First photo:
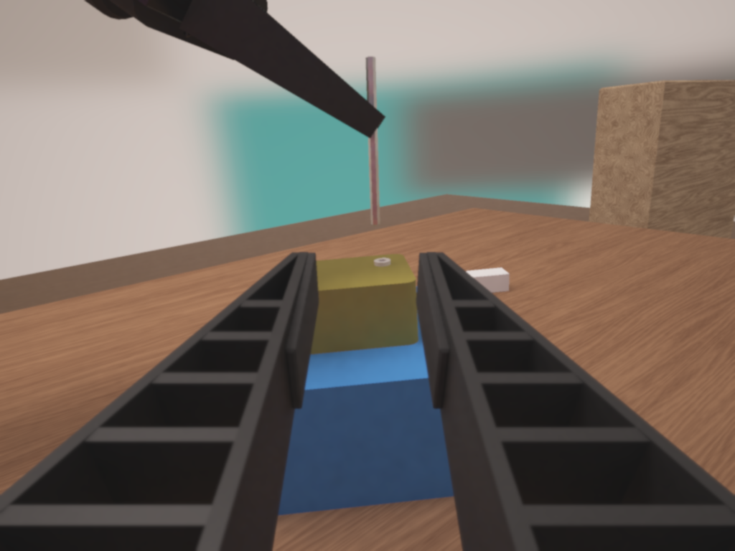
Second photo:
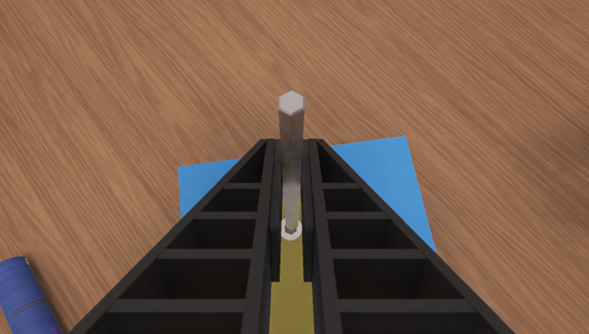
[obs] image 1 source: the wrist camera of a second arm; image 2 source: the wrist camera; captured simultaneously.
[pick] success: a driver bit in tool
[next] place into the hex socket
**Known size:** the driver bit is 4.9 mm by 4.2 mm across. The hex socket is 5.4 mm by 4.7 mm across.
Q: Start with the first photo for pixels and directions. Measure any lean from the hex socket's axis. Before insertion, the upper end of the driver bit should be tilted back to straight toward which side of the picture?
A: Left

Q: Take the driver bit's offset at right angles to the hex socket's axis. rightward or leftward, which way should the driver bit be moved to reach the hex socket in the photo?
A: rightward
